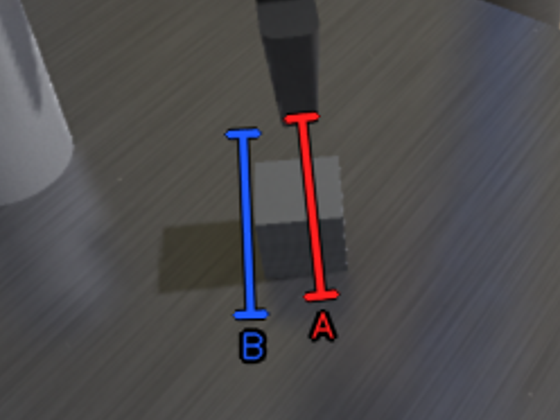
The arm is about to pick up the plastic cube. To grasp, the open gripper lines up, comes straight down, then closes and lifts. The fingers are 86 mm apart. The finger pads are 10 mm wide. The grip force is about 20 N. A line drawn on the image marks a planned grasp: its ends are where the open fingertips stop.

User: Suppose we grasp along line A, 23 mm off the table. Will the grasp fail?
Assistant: No.
